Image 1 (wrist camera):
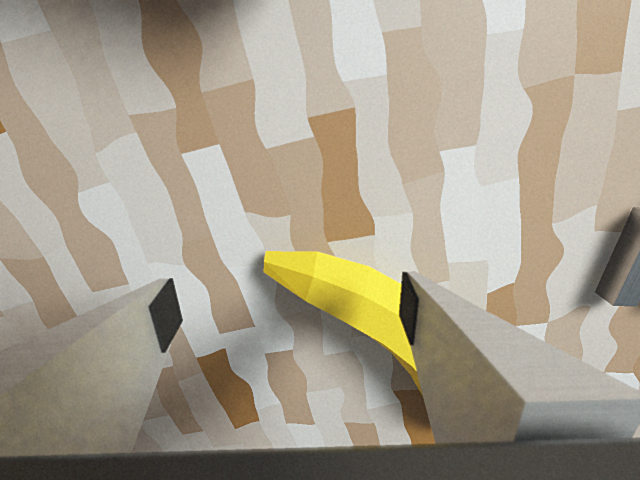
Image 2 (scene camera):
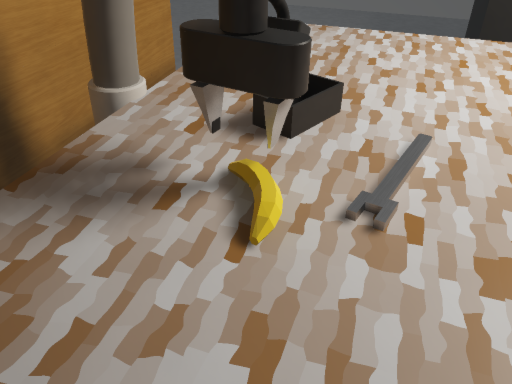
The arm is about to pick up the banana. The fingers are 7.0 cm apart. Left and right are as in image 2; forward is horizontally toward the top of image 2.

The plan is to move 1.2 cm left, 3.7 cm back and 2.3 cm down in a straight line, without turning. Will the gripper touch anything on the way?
Yes
